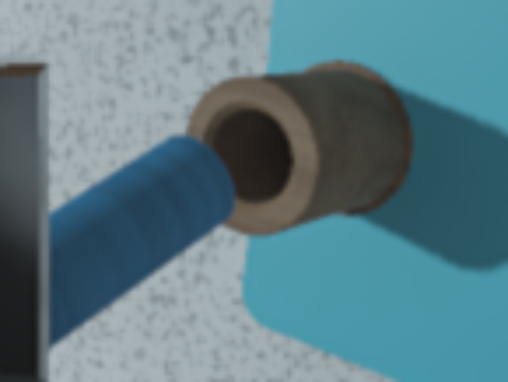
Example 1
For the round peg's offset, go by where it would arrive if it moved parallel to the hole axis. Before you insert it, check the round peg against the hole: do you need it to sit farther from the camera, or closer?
Farther

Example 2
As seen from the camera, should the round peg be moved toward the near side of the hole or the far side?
far

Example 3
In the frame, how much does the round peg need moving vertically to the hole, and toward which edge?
2.0 mm, toward the top edge

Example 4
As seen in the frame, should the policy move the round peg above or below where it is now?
Above

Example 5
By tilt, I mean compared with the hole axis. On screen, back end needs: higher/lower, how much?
Higher, 17°

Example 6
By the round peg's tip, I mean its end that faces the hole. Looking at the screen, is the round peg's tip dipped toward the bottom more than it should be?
No

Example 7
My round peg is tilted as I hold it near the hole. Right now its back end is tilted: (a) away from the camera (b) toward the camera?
a
